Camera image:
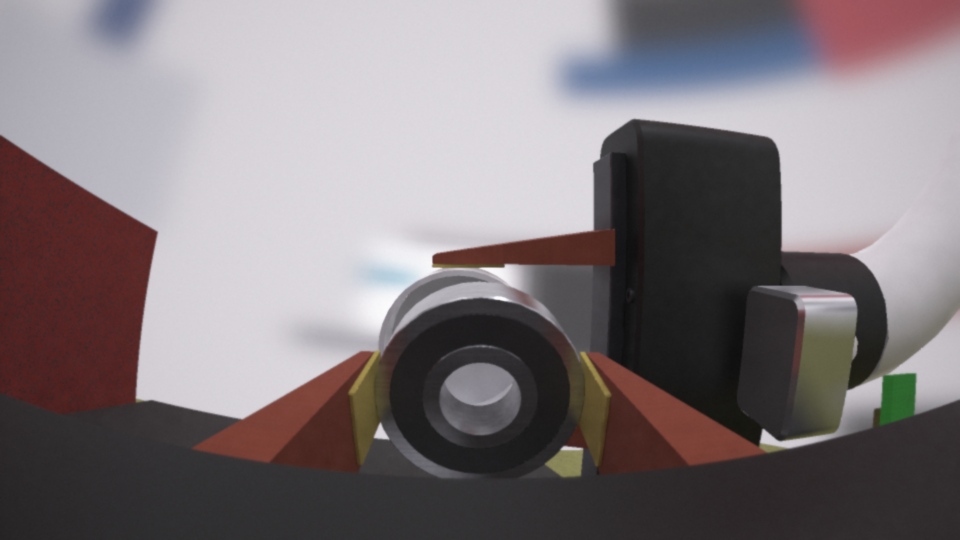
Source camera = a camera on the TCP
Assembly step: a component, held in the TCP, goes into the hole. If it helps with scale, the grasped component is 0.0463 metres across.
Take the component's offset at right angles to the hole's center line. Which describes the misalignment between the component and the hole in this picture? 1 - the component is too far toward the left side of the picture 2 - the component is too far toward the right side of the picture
2
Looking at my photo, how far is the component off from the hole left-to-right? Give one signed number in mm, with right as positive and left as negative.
+6 mm
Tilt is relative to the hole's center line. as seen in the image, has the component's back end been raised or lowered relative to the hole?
it's been lowered.
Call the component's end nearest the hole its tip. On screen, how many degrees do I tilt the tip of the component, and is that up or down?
6°, down
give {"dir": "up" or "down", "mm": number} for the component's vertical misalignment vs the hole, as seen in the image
{"dir": "up", "mm": 2}
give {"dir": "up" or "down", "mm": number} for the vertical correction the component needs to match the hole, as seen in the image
{"dir": "down", "mm": 2}
